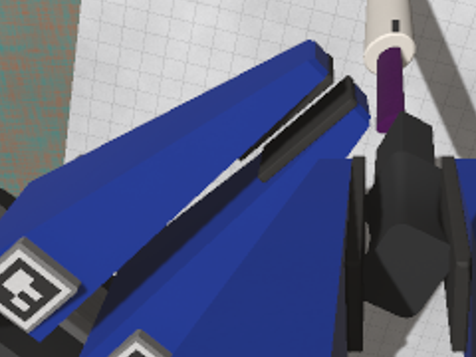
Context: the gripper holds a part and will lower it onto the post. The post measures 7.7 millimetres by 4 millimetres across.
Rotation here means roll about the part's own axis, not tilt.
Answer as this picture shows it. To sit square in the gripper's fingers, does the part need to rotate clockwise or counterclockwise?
counterclockwise
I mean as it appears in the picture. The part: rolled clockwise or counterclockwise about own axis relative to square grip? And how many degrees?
clockwise, 29 degrees
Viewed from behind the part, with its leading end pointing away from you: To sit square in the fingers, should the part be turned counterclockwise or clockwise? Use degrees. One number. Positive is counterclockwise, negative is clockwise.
29
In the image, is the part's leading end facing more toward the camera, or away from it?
away
